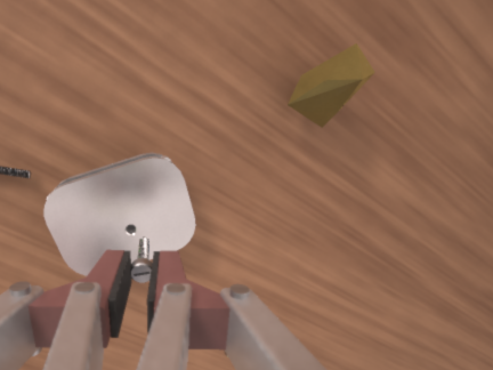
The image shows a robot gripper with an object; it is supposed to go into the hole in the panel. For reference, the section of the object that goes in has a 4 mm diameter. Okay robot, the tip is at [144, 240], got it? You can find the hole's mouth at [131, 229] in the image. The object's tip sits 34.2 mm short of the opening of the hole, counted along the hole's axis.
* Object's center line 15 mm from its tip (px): [142, 262]
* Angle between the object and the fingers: 7 degrees
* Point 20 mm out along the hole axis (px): [132, 246]
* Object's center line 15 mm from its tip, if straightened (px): [147, 258]
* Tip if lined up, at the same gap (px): [133, 260]
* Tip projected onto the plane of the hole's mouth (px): [139, 213]
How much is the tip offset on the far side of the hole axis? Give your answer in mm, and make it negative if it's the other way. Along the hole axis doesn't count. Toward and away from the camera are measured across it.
-8
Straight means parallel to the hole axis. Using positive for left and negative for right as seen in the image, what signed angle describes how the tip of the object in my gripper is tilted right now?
-7°
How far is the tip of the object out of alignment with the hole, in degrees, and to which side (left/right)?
7 degrees, right
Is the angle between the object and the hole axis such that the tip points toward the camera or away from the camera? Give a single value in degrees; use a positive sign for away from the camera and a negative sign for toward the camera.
-6
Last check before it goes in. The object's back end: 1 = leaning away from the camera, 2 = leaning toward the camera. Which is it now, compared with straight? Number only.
1
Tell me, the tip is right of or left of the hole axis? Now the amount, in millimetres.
Right, 5 mm
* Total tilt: 9 degrees
